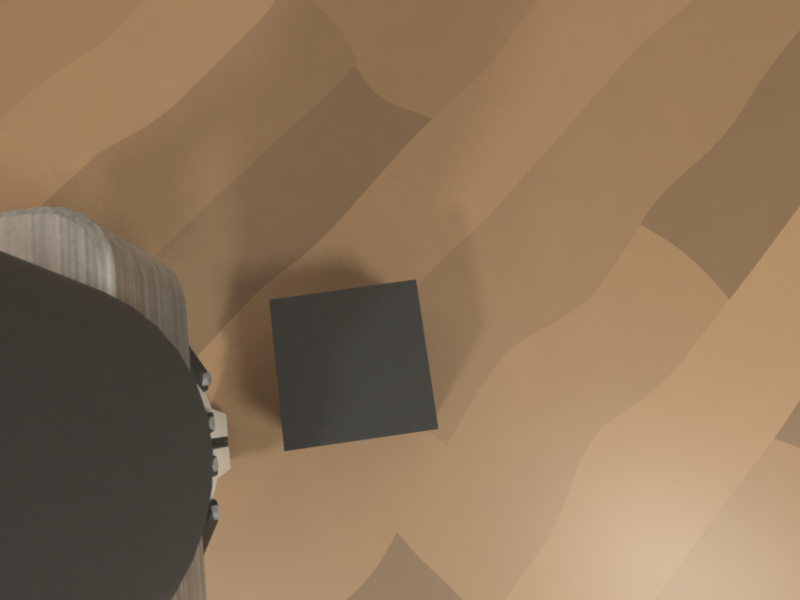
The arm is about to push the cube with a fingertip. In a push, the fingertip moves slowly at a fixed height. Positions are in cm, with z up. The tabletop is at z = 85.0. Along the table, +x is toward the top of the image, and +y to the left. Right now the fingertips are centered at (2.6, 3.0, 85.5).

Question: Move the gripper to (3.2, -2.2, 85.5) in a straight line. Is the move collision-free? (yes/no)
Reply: no
